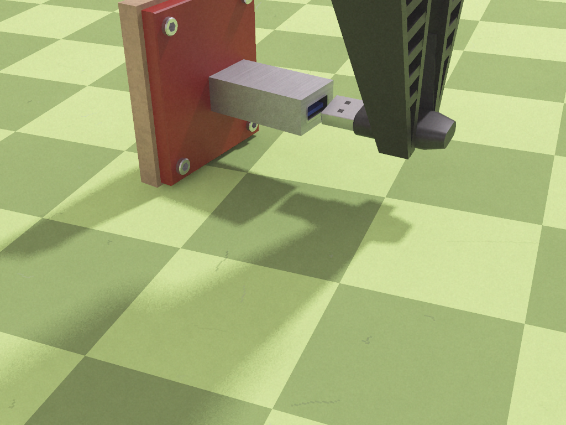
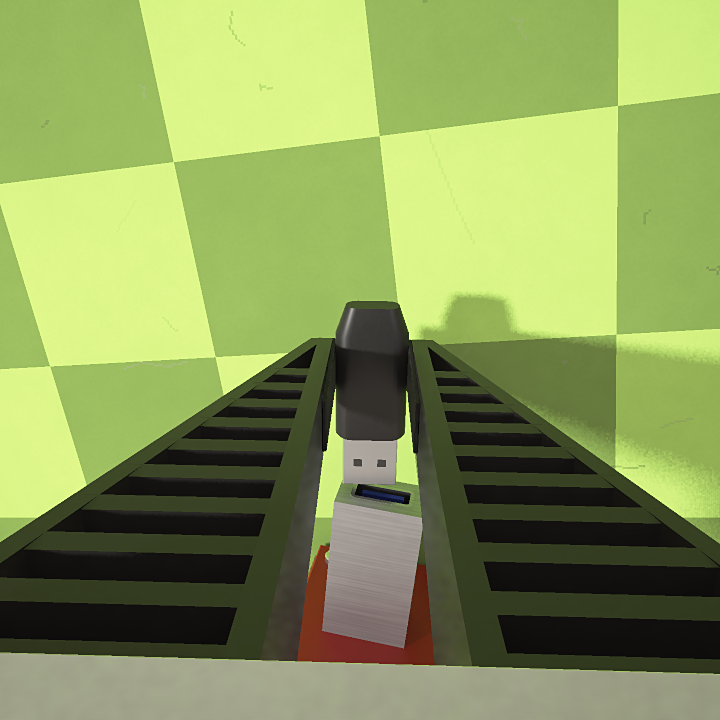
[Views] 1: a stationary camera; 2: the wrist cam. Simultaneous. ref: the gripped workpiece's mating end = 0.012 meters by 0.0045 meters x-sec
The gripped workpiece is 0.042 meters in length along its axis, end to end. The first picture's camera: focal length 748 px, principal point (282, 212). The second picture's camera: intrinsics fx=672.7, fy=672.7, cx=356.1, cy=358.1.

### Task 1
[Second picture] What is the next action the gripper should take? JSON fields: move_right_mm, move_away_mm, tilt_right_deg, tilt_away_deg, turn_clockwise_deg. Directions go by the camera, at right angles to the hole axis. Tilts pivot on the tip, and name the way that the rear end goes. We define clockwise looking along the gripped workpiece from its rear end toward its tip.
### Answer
{"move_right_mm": 3.4, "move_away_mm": -1.8, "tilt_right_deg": 5, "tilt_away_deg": 0, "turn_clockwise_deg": 9}
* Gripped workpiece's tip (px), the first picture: (328, 109)
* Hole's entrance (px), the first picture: (317, 107)
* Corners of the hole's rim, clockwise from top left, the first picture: (307, 107), (327, 94), (327, 108), (307, 121)
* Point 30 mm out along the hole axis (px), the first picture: (400, 128)
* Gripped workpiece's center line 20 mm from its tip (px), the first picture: (385, 121)
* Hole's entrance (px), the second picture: (382, 494)
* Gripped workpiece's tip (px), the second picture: (369, 479)
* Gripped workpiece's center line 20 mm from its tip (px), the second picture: (370, 400)
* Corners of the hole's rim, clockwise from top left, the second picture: (358, 483), (411, 493), (408, 505), (354, 495)
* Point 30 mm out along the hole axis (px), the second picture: (397, 373)
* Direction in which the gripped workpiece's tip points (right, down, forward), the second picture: [-0.01, 0.93, 0.37]
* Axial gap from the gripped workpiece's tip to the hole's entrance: 2 mm
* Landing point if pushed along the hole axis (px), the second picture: (368, 487)
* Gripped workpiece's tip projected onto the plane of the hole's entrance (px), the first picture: (323, 107)
